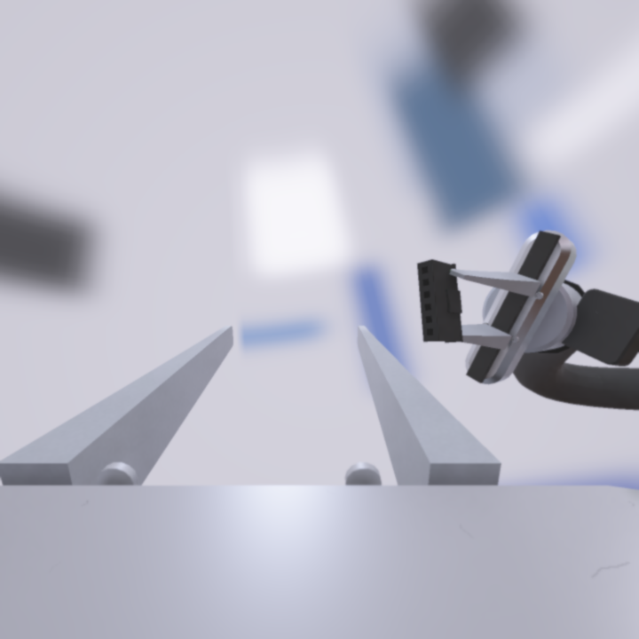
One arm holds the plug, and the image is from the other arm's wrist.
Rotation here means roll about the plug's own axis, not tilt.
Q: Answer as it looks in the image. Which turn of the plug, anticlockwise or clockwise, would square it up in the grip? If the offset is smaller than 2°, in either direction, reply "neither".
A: Clockwise
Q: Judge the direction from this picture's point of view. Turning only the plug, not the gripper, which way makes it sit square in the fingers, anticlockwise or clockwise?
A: Clockwise
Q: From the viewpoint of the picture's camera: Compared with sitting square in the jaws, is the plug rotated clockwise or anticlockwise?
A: Anticlockwise
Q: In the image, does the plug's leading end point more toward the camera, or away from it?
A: Toward
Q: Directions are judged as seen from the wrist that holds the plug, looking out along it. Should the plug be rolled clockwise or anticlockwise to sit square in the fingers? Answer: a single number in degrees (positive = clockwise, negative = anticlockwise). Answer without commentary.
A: -32
